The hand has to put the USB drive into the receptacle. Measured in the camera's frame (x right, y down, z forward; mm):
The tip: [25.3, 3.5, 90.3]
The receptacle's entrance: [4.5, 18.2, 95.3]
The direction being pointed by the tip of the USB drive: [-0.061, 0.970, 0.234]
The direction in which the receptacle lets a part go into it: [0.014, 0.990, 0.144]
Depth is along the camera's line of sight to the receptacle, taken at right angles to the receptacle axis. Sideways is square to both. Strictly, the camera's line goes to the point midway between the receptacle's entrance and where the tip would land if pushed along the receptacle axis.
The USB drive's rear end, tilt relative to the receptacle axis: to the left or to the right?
right
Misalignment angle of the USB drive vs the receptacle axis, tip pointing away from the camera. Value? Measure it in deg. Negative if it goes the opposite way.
5
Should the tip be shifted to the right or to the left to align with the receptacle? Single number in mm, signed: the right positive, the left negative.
-21.3
